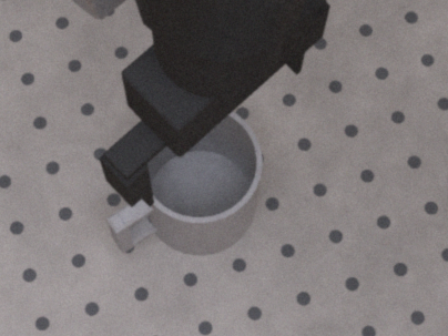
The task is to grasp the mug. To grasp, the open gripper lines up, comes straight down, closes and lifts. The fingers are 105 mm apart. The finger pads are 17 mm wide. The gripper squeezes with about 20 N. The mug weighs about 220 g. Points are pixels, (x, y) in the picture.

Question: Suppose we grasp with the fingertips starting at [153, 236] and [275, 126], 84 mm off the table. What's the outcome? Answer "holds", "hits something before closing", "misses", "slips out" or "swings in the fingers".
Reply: holds
